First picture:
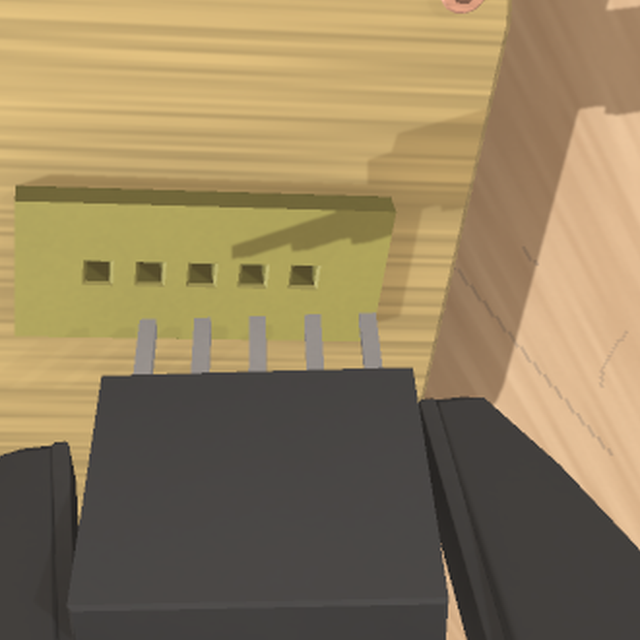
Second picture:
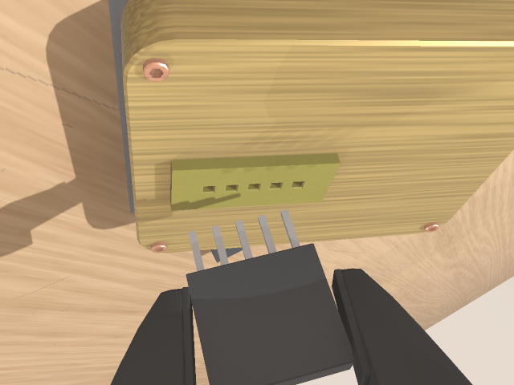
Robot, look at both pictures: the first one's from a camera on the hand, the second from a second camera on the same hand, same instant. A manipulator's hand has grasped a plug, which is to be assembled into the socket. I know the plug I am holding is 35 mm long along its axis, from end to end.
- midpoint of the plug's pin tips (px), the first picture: [257, 322]
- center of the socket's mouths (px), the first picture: [202, 275]
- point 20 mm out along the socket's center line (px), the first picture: [219, 413]
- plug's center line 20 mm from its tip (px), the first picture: [258, 480]
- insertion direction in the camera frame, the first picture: [-0.09, -0.55, 0.83]
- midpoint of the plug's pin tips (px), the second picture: [238, 222]
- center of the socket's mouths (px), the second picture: [253, 187]
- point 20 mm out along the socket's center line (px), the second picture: [268, 269]
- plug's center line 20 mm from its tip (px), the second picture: [263, 309]
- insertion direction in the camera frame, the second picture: [-0.16, -0.84, 0.52]
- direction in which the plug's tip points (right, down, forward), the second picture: [-0.26, -0.82, 0.51]
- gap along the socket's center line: 8 mm
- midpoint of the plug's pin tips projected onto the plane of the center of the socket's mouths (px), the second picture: [233, 190]
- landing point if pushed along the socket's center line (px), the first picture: [248, 270]

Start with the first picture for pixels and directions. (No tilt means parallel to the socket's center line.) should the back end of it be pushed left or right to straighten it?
right

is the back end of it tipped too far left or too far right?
left

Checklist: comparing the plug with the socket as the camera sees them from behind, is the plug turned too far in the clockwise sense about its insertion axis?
No

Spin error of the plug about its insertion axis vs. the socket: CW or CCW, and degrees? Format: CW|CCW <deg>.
CCW 8
